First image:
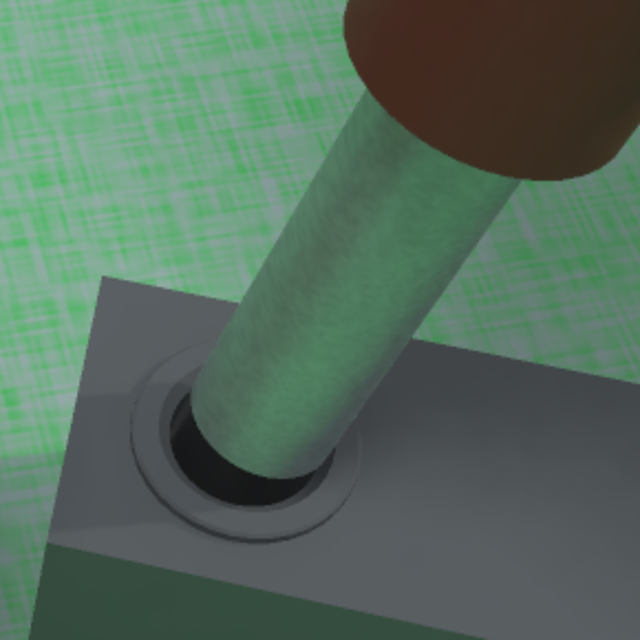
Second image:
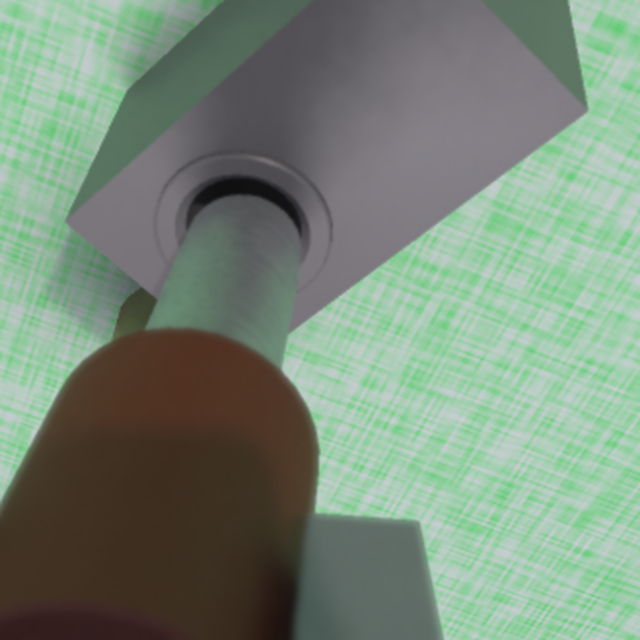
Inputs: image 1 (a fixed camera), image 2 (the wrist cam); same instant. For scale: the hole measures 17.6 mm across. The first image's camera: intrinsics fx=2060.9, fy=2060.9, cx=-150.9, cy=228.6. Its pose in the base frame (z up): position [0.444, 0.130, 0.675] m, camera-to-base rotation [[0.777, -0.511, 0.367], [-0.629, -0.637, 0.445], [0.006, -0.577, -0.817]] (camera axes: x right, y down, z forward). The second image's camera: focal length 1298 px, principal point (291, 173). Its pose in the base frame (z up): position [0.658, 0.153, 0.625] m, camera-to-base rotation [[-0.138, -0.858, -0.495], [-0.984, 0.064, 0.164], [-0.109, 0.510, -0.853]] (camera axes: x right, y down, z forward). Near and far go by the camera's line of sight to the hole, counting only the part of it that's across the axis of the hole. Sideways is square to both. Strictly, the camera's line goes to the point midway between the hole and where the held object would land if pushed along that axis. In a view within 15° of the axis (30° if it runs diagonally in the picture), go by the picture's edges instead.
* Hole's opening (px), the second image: (242, 233)
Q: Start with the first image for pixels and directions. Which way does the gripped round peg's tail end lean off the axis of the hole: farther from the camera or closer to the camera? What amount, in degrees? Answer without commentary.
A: Farther, 9°
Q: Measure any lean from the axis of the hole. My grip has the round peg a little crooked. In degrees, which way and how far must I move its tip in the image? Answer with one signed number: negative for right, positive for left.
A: -9°
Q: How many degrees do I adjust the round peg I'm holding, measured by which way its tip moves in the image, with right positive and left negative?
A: 9°
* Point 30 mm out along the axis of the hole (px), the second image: (209, 361)
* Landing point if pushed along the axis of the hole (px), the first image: (253, 438)
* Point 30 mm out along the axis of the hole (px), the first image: (293, 290)
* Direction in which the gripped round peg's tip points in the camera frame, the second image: [0.07, -0.31, 0.95]
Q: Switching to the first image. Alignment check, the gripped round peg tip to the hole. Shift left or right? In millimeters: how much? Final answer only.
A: Left, 1 mm
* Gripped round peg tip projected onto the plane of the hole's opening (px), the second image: (248, 232)
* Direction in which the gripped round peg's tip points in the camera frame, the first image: [-0.22, 0.63, 0.74]
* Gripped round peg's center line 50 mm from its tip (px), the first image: (448, 125)
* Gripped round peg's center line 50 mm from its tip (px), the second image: (194, 414)
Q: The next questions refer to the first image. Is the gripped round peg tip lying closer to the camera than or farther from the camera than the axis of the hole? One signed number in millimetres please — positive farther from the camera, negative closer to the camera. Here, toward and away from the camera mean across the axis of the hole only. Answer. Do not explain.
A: 0
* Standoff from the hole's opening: 4 mm
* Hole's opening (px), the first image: (246, 433)
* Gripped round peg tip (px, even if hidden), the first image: (259, 418)
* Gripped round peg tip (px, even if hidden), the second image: (243, 248)
